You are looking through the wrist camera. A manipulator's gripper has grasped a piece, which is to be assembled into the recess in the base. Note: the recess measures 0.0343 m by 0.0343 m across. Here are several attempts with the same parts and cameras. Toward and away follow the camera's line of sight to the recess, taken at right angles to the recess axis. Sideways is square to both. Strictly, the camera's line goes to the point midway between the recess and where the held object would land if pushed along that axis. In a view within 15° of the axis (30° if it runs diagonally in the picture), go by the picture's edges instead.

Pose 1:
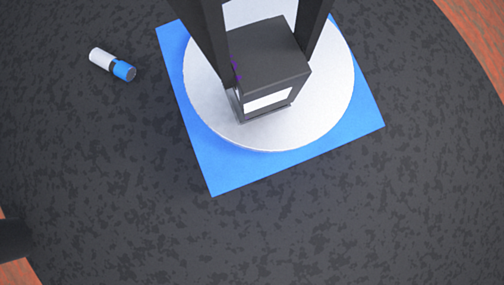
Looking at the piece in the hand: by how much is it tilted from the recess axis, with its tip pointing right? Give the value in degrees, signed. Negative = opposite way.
1
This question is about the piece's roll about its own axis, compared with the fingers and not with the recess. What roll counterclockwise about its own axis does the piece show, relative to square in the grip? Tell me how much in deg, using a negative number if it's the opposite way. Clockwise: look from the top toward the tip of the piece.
0
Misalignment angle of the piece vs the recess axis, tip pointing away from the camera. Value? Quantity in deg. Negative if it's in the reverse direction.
1
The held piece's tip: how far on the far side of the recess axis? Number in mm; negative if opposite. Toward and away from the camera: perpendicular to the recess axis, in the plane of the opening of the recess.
0.7
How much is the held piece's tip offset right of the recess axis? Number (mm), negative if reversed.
3.0
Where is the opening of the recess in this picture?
[254, 90]
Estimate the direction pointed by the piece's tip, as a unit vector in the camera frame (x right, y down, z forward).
[-0.02, 0.10, 0.99]

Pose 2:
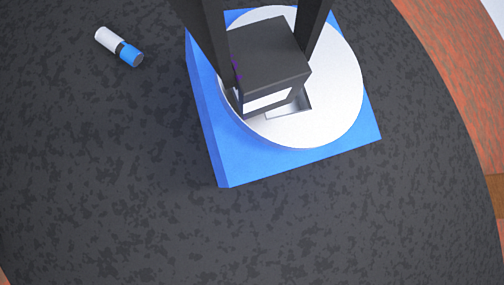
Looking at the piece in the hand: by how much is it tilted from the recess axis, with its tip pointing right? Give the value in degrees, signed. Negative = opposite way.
11
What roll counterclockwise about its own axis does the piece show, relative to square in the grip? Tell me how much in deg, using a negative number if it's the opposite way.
0
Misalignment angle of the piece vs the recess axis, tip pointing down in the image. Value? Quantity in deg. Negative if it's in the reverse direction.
-3
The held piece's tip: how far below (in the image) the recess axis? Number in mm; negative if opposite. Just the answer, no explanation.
5.5
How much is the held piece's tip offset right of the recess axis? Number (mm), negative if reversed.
-21.2
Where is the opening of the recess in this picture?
[282, 90]
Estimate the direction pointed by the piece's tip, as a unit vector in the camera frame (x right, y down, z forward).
[-0.04, 0.11, 0.99]

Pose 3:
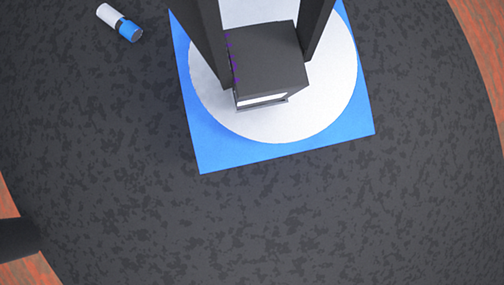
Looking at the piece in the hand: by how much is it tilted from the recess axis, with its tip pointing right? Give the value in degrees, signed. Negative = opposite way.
1
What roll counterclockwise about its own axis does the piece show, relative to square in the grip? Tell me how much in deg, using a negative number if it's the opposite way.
-9
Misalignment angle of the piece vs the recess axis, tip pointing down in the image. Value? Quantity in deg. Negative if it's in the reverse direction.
0
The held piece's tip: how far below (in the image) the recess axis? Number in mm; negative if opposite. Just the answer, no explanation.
-0.1
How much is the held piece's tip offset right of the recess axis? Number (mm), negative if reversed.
0.0
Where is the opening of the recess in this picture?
[256, 80]
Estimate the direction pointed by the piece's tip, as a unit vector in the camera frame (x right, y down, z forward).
[-0.07, -0.06, 1.00]

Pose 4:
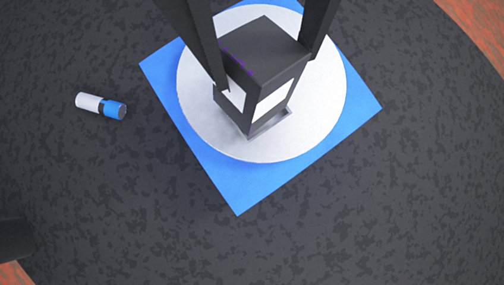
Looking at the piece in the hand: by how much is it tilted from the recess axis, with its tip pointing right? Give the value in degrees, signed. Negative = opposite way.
-5
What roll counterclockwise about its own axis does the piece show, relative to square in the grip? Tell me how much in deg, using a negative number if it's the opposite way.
21
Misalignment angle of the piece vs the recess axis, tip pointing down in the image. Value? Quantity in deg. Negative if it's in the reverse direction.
15
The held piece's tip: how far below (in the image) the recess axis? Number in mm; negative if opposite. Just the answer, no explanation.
1.1
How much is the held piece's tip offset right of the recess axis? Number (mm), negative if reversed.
-3.4
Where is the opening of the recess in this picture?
[254, 105]
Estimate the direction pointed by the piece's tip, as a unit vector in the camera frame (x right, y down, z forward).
[-0.13, 0.36, 0.93]

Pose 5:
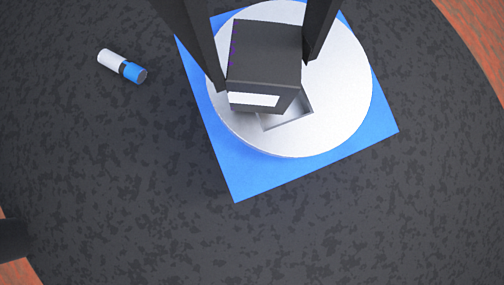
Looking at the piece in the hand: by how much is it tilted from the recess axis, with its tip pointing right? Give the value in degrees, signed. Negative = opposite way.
1
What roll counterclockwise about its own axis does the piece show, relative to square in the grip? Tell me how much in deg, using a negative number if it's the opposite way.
-26
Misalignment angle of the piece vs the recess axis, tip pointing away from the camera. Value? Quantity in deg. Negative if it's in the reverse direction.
1
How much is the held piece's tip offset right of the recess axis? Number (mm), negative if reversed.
-14.2
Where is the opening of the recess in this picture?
[278, 96]
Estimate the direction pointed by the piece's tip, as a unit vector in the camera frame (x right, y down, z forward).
[-0.04, 0.11, 0.99]

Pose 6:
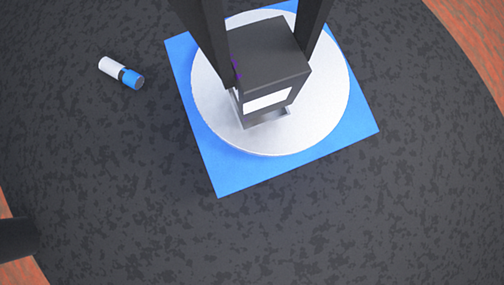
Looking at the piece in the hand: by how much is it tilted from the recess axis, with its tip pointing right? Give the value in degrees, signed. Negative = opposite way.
0
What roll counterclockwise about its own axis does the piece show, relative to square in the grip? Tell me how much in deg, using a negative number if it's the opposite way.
0
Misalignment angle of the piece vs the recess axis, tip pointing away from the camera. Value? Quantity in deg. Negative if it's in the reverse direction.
0
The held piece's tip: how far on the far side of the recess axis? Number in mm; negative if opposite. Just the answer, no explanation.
0.2
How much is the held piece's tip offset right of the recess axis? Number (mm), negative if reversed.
-0.2
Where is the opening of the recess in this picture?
[257, 99]
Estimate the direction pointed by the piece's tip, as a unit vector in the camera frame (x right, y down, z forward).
[-0.03, 0.14, 0.99]

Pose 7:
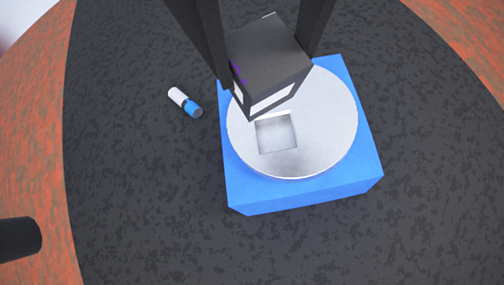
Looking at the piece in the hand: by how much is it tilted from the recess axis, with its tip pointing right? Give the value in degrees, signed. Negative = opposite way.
-9
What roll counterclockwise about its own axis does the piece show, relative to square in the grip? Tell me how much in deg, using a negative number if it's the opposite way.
10
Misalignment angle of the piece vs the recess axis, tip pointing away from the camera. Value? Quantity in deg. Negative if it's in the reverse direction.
19
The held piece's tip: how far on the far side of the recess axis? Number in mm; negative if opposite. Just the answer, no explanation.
-0.4
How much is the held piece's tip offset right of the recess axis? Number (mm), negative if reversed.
-2.6
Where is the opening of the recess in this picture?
[274, 132]
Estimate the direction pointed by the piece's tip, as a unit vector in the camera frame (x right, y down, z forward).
[-0.04, 0.11, 0.99]

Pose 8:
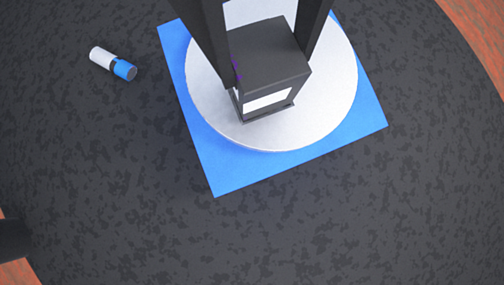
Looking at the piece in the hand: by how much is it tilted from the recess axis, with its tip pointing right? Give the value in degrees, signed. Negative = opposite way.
0
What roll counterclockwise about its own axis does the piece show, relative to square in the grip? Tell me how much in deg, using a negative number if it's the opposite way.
0
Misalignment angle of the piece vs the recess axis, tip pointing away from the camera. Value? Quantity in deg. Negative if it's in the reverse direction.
0
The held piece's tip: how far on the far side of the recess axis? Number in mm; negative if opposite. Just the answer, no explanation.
0.0
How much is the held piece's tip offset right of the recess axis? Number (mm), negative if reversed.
0.0
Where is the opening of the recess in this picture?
[257, 89]
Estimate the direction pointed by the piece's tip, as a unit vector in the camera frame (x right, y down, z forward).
[-0.04, 0.11, 0.99]
